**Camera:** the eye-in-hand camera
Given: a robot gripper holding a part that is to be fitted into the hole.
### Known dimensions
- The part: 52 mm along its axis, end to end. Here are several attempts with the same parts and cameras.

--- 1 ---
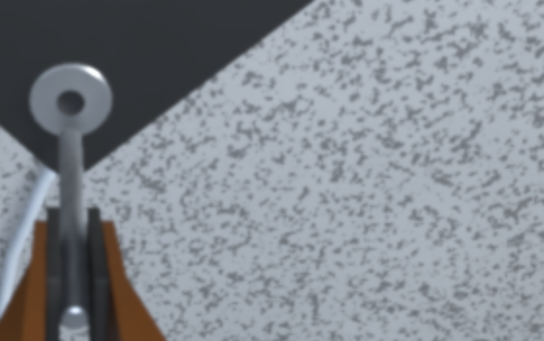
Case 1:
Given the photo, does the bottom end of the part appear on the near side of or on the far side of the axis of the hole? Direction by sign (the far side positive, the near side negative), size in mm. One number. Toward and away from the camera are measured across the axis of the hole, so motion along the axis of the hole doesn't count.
+6.5
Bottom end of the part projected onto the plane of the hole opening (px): (69, 130)
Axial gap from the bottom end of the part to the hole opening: 2.5 mm

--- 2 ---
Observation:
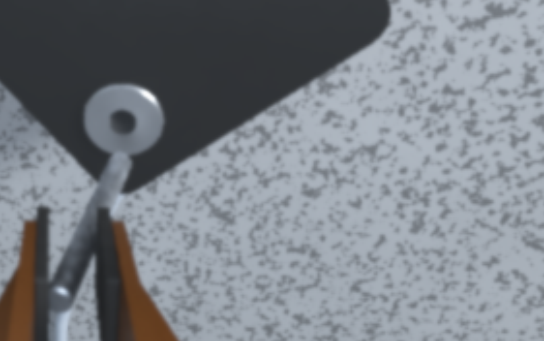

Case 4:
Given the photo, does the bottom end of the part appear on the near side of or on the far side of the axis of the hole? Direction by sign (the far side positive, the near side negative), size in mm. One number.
+6.7
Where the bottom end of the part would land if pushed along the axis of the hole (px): (123, 150)
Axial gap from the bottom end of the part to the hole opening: 4.6 mm

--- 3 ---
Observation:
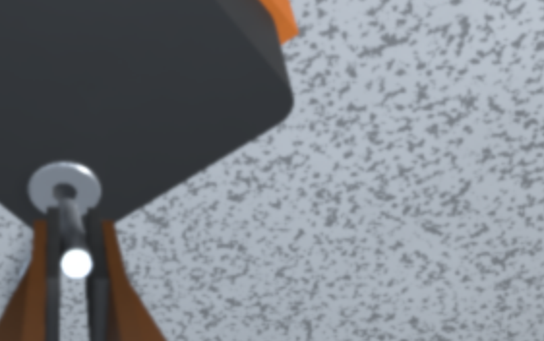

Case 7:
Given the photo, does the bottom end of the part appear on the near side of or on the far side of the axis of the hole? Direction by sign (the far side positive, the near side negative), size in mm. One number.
-4.2
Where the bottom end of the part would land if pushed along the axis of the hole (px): (69, 179)
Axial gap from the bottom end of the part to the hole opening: 10.0 mm
